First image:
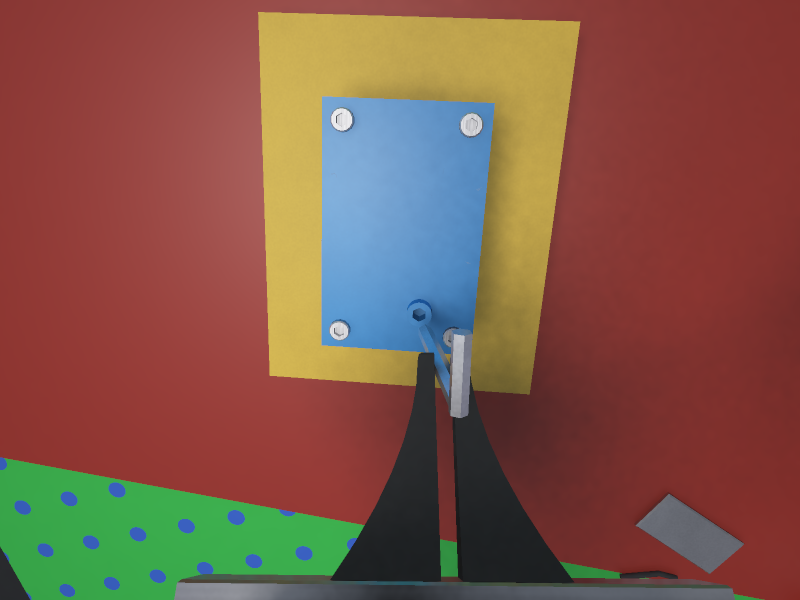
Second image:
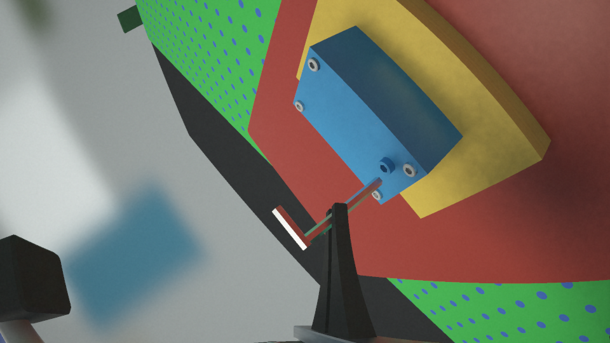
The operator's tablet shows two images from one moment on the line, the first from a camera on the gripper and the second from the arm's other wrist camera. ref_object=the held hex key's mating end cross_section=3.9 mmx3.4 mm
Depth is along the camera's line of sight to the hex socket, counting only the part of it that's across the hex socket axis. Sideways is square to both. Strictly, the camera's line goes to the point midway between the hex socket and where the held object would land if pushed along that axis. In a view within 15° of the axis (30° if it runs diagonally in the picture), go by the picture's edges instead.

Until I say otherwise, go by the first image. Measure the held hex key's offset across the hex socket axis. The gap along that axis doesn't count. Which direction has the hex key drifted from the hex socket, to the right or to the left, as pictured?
It has drifted to the right.
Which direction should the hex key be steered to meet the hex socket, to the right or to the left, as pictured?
It should be steered to the left.
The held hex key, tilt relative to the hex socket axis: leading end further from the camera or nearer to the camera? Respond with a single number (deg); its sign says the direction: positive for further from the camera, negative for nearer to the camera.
1.0
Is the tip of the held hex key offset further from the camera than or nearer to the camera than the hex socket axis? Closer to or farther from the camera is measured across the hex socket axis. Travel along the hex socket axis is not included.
Further
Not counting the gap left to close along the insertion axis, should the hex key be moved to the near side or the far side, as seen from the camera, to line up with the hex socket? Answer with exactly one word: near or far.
near
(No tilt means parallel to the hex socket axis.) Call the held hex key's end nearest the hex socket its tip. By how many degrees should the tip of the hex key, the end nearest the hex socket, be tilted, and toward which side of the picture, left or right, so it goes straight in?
9.6° to the right
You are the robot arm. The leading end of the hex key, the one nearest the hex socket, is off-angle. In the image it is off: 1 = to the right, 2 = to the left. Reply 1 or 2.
2
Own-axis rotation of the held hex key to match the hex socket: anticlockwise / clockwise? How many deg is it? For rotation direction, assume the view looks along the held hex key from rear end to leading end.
2.1° clockwise
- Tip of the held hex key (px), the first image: (424, 330)
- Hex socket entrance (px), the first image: (419, 314)
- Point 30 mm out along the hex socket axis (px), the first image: (416, 357)
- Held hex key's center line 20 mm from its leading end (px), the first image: (438, 360)
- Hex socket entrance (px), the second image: (383, 168)
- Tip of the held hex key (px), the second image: (379, 180)
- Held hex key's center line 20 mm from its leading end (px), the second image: (346, 208)
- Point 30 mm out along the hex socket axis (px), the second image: (330, 213)
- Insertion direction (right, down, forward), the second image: [0.75, -0.55, 0.36]
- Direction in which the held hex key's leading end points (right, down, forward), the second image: [0.72, -0.48, 0.51]
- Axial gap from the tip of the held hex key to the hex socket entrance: 0.0063 m
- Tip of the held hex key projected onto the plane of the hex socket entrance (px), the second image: (389, 171)
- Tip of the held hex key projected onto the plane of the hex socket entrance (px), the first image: (424, 323)
